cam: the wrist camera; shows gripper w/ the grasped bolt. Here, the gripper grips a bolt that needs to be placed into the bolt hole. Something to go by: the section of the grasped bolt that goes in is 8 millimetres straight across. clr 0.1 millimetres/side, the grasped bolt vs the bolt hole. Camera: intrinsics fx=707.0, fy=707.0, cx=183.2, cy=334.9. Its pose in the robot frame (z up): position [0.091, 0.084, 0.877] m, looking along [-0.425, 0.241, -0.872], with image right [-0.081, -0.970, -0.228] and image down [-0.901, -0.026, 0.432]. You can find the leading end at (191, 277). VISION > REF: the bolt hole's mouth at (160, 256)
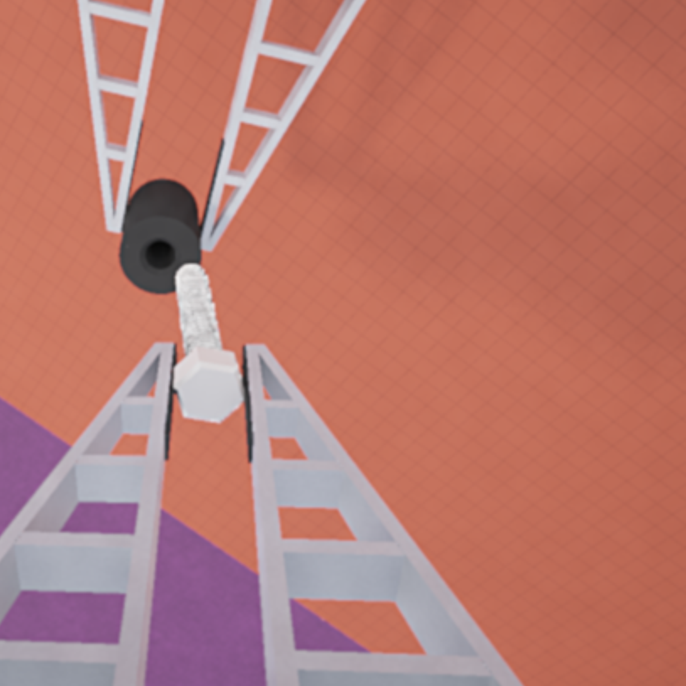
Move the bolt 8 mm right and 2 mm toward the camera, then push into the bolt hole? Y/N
No. That move goes the wrong way. Tilt the bolt's rear end 3° left, pivoting on its leading end. Shift the bolt 8 mm left and 2 mm toward the camera. Then push it straight in.
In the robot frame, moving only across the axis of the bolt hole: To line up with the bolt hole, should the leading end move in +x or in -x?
+x
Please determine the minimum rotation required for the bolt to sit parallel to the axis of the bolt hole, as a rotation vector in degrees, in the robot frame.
[-3, 0, 0]
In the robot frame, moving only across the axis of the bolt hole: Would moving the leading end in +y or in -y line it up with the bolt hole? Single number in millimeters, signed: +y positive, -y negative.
8
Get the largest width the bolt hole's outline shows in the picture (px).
31
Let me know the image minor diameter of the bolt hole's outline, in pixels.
29
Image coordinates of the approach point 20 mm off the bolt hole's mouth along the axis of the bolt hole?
(158, 288)
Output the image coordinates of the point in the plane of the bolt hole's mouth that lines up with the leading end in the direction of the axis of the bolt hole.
(190, 263)
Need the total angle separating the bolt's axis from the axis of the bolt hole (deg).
3
